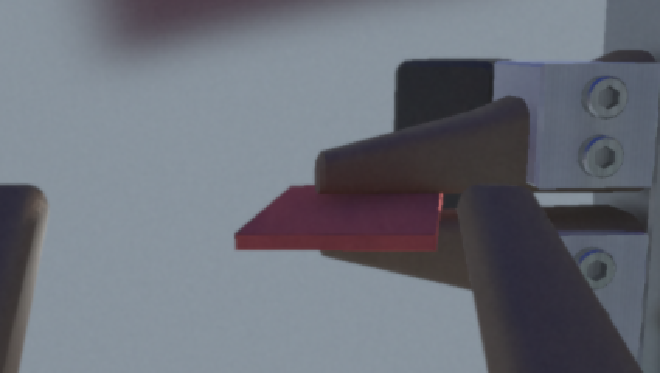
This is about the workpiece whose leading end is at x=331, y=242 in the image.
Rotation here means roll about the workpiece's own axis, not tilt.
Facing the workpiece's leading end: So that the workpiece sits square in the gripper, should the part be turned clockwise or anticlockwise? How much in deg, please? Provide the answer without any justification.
clockwise, 4 degrees
